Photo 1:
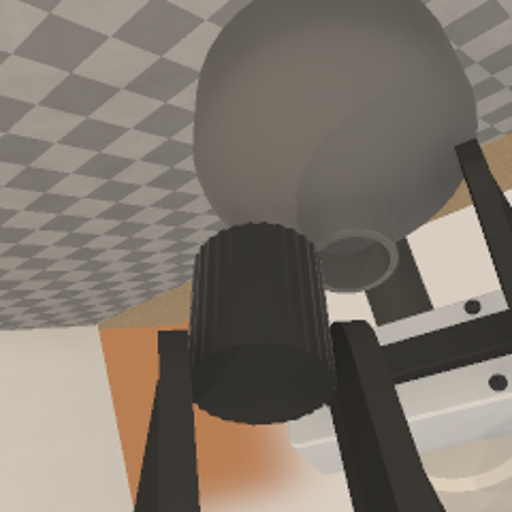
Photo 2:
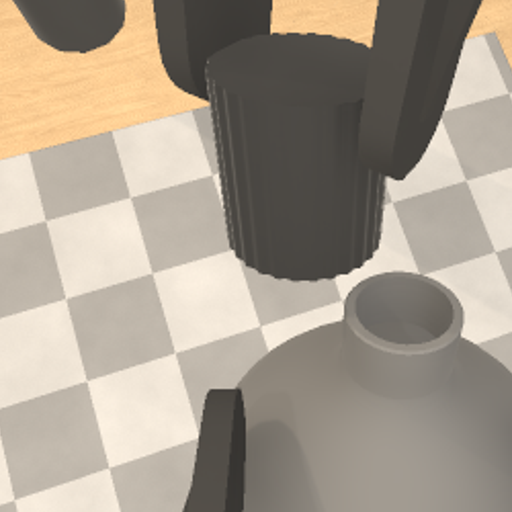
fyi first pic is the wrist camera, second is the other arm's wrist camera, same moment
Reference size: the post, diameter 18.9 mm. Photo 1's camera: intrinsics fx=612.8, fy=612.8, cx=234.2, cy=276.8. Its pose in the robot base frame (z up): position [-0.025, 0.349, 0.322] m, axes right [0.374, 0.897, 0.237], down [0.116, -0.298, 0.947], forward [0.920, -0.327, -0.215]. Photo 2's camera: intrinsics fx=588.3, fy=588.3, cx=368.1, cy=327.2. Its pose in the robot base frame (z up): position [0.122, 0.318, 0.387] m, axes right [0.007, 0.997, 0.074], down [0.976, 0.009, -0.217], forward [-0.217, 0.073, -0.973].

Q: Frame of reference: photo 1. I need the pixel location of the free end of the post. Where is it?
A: (351, 264)

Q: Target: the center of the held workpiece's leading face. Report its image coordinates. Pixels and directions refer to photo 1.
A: (257, 269)

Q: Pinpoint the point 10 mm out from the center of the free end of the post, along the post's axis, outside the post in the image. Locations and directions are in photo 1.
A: (358, 301)

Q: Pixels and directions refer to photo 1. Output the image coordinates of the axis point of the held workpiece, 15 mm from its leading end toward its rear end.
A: (259, 331)

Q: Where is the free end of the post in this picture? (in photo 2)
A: (404, 308)

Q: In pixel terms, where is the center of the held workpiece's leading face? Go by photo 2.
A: (305, 232)

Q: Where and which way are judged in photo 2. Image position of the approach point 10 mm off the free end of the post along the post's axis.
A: (411, 258)

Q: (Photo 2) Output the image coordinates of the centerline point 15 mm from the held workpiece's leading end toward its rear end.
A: (303, 147)

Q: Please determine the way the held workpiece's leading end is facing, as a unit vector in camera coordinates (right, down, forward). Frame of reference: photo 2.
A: [-0.06, 0.71, 0.70]

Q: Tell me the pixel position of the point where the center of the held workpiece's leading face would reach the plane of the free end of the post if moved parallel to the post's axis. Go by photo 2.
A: (305, 258)

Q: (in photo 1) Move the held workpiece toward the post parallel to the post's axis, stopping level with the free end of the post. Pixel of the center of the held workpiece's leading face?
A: (256, 250)

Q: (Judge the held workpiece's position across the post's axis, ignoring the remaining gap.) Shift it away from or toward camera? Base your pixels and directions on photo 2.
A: Toward
